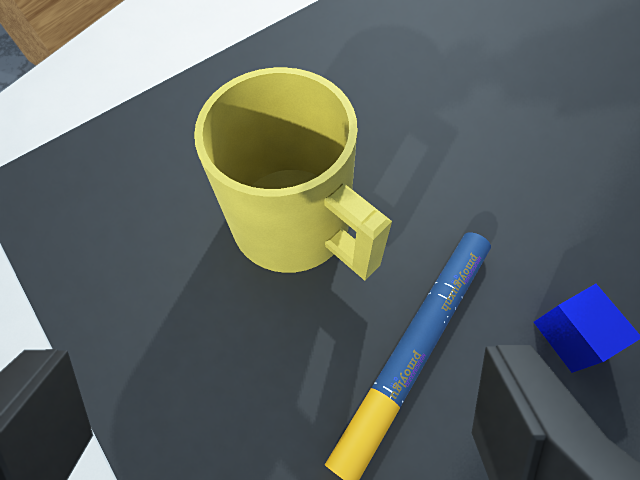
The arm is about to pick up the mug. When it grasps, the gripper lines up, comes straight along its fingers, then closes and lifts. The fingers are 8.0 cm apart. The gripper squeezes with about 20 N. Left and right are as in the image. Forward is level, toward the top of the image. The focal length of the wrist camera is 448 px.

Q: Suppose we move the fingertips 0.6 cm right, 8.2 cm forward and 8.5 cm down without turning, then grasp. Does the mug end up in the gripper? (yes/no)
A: yes
